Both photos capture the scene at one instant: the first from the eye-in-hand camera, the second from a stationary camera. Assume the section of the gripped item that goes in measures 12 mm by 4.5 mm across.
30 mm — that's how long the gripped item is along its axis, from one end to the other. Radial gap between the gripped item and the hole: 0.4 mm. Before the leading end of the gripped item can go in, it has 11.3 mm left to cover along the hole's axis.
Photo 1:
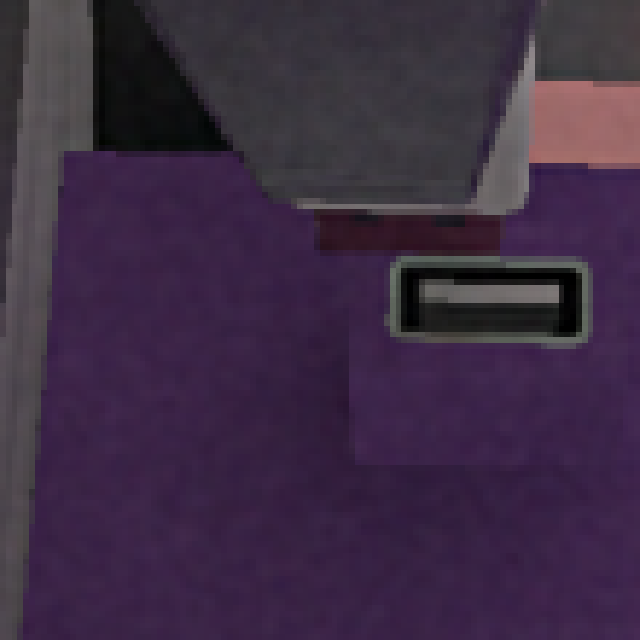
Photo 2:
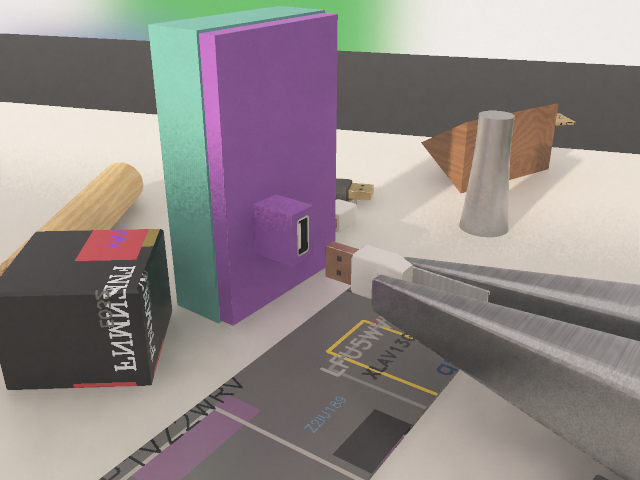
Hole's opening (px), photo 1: (490, 300)
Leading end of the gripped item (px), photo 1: (410, 224)
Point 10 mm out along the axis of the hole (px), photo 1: (492, 238)
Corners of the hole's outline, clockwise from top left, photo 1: (399, 263), (581, 268), (581, 337), (397, 332)
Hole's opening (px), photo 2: (303, 235)
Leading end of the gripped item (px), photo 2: (328, 258)
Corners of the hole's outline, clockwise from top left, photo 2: (298, 221), (307, 216), (307, 249), (298, 255)
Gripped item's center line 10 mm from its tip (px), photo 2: (353, 266)
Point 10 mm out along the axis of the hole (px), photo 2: (326, 243)
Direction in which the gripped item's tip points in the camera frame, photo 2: [-0.82, -0.25, 0.52]
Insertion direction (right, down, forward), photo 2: [-0.80, -0.26, 0.54]
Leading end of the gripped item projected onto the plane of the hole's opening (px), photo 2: (302, 250)
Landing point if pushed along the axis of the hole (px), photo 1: (412, 295)
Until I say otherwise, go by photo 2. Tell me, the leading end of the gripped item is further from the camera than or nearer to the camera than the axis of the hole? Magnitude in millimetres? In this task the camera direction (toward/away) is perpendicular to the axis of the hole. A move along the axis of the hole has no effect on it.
3 mm further
